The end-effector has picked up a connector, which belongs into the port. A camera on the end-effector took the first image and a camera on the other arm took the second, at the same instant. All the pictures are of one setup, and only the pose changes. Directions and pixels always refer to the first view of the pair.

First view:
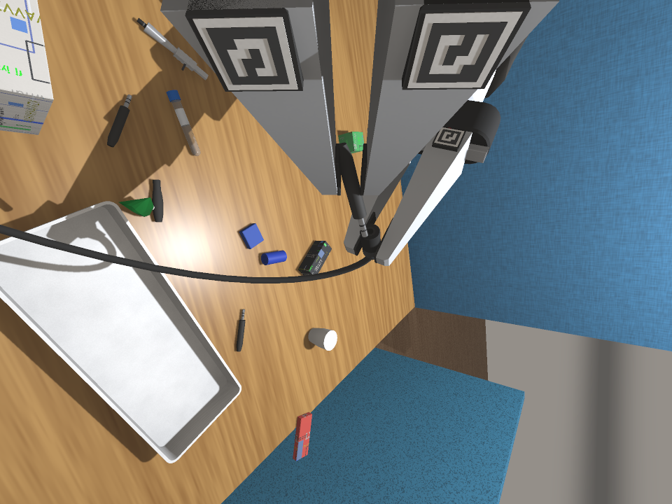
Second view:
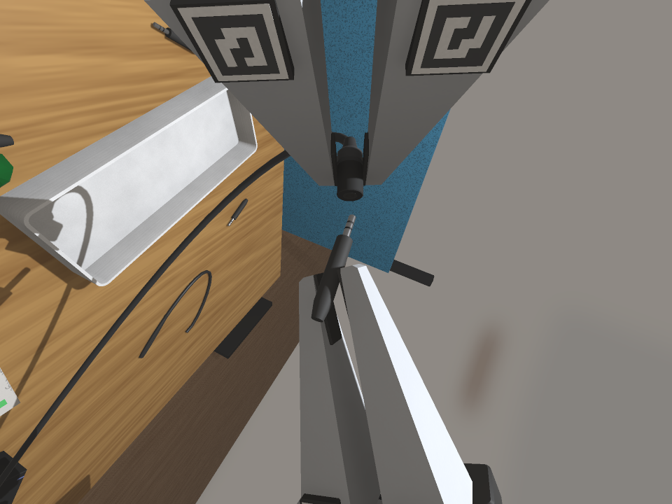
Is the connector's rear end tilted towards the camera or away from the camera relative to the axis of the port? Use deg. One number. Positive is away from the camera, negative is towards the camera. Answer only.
21
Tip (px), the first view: x=365, y=236
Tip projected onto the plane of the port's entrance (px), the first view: x=366, y=242

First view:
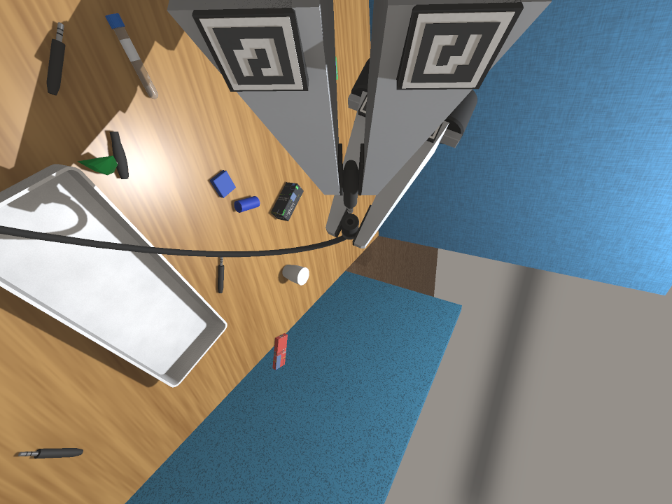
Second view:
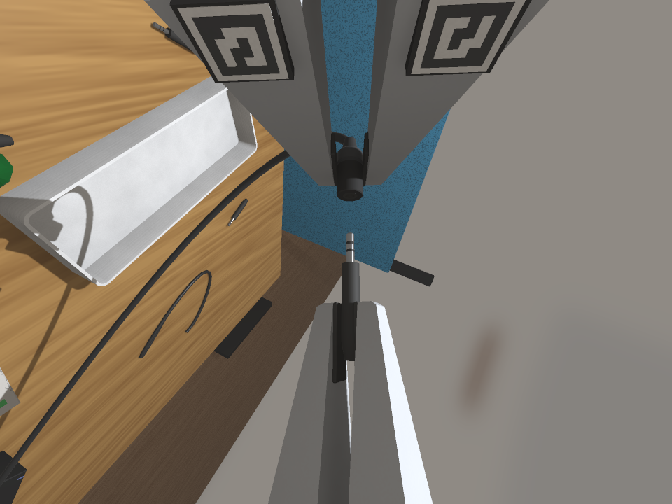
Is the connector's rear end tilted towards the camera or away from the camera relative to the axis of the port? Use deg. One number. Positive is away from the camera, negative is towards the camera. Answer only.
0
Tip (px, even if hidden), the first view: x=350, y=211
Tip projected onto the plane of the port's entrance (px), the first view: x=350, y=221

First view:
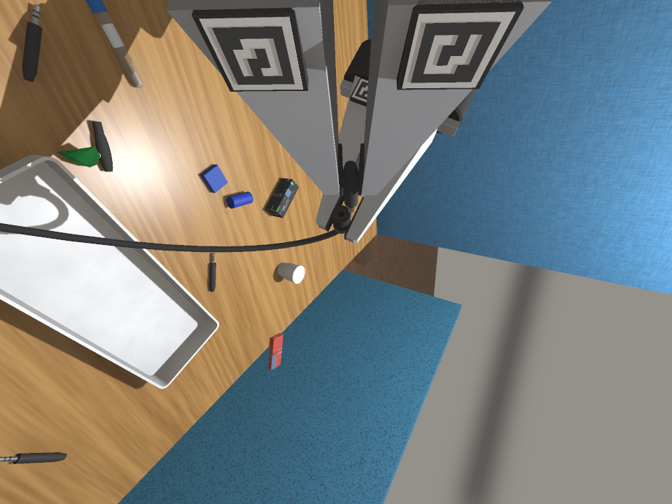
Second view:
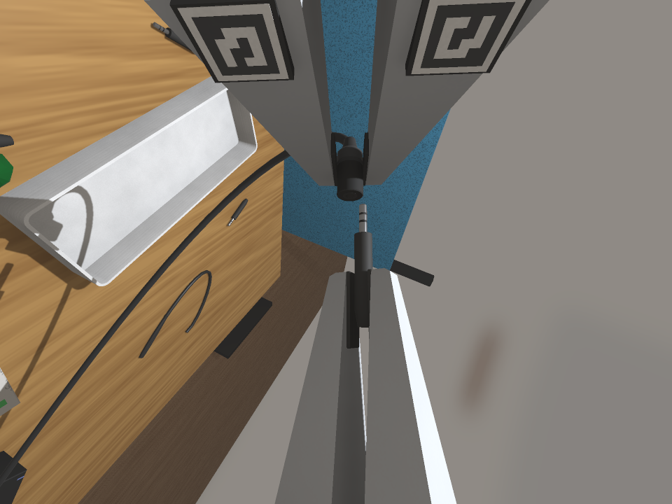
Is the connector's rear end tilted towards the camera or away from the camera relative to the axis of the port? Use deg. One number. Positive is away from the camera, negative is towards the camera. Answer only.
-1
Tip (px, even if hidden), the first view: x=351, y=210
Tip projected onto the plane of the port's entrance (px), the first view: x=351, y=214

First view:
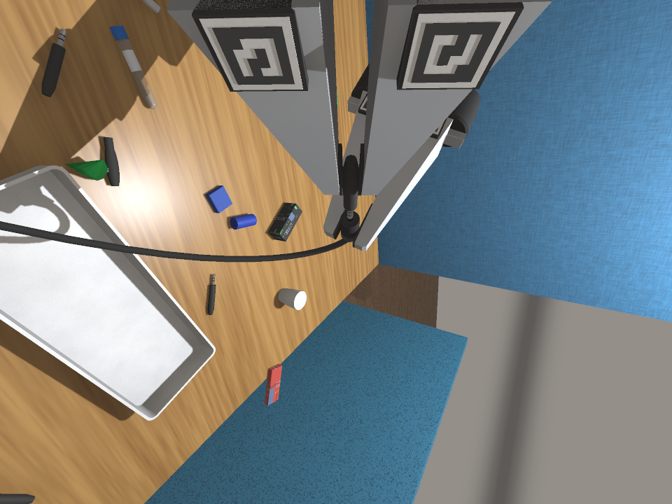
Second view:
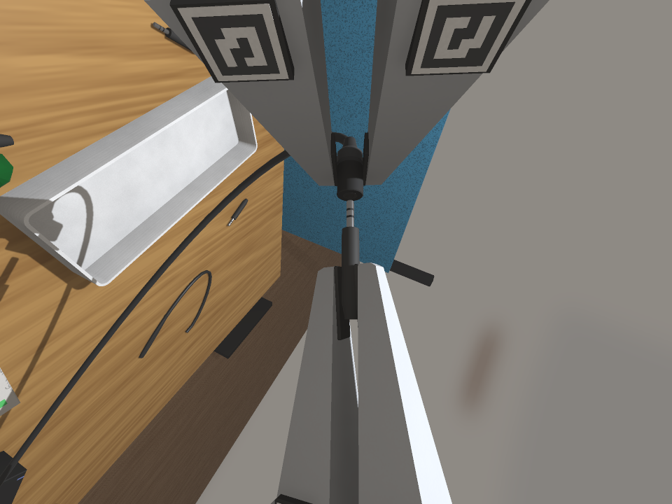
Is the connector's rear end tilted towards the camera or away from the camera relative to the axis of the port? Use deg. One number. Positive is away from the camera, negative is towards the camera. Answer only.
0
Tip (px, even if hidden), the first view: x=350, y=216
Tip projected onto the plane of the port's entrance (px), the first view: x=350, y=218

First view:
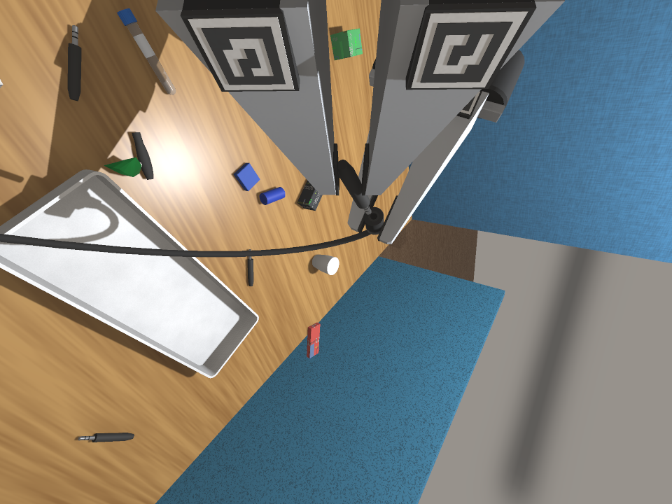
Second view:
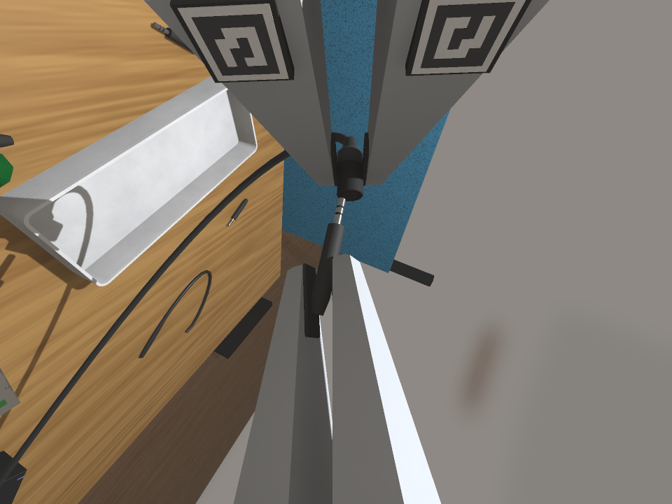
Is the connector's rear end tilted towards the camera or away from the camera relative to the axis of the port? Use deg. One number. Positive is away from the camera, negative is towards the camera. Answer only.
7
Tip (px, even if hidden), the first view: x=368, y=212
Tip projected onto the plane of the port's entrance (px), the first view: x=368, y=213

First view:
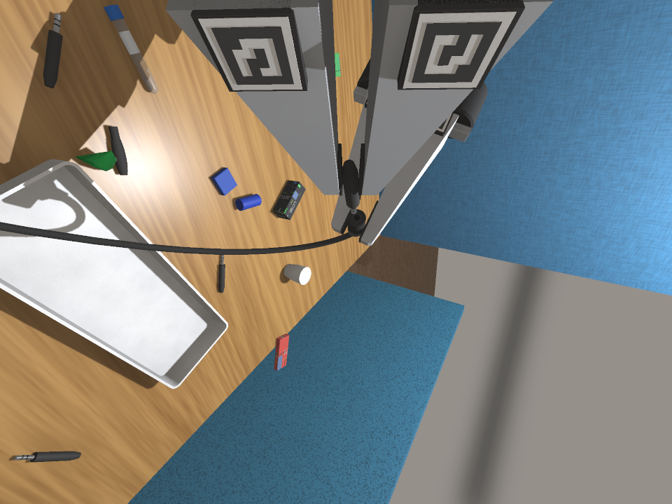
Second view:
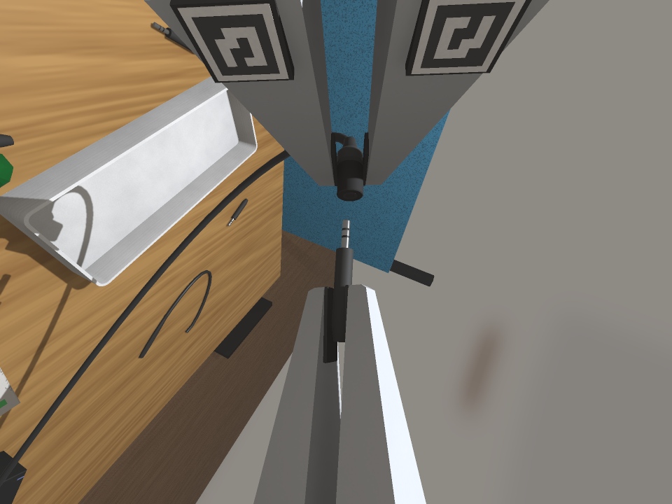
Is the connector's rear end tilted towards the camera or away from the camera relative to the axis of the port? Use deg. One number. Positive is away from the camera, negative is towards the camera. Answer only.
0
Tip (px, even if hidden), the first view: x=353, y=211
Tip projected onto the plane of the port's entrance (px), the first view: x=353, y=218
